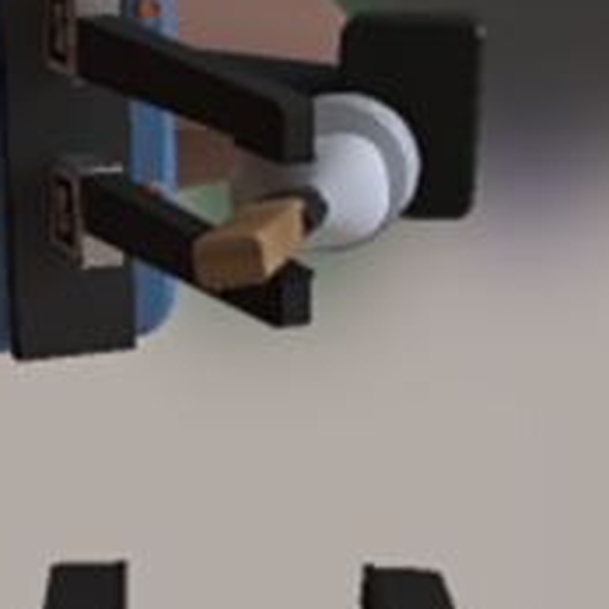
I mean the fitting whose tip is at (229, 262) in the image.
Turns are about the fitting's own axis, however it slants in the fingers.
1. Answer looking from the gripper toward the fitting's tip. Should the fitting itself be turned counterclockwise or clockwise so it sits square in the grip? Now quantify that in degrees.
10.4 degrees counterclockwise

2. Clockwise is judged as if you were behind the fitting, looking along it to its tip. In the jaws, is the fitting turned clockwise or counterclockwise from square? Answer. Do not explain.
clockwise
